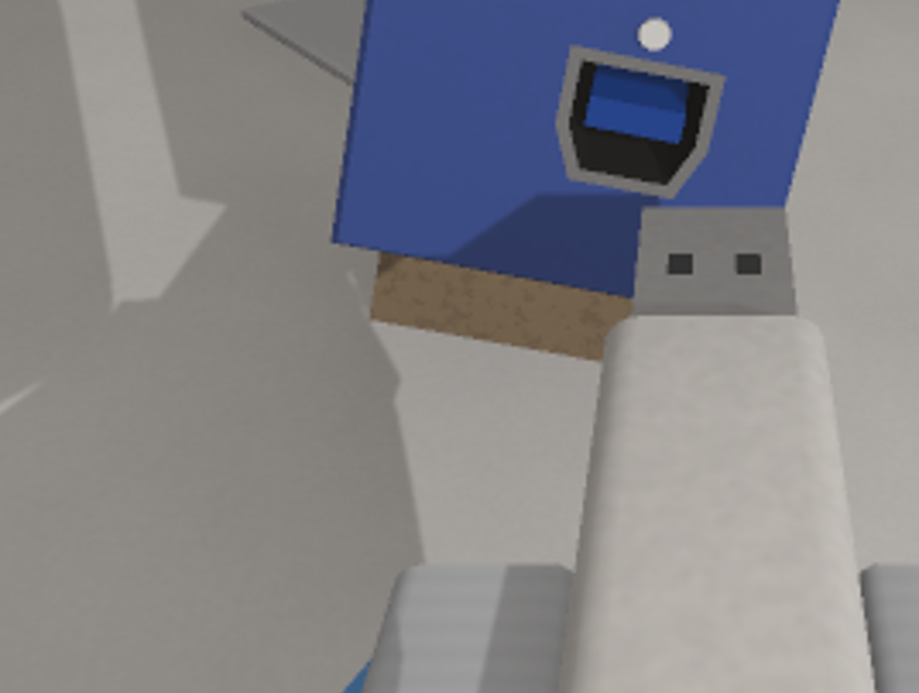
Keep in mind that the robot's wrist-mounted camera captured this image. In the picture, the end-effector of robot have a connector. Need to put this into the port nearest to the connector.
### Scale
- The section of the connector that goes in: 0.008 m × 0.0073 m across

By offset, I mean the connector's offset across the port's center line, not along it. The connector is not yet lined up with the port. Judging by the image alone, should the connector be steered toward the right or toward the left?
Toward the left

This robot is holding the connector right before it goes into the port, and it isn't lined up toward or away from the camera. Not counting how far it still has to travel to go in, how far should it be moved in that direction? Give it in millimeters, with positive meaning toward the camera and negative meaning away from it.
+3 mm

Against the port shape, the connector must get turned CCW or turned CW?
CW

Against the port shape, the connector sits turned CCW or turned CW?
CCW

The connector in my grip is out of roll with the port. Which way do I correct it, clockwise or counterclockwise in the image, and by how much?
Clockwise, by 12°.
